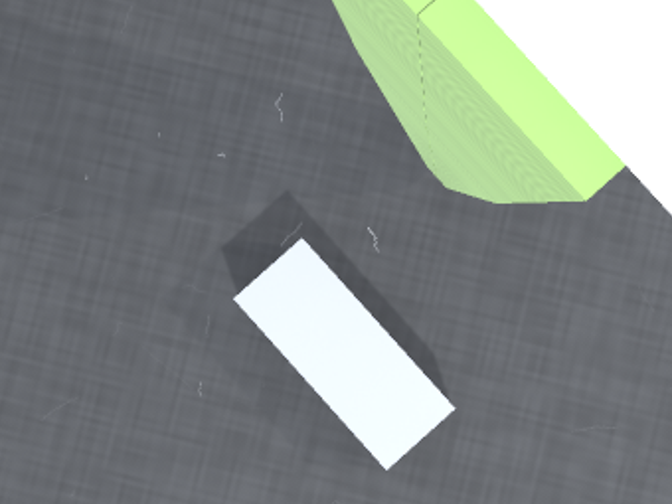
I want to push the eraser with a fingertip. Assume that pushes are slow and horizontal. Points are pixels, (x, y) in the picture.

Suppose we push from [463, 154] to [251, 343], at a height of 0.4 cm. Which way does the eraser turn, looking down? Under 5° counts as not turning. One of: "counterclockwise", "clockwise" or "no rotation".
counterclockwise
